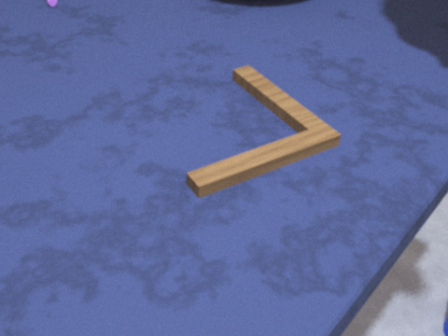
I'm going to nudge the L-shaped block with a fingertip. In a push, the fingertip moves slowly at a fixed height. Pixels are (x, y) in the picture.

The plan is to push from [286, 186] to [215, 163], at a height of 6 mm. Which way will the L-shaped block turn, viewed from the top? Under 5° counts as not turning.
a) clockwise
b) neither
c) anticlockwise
a
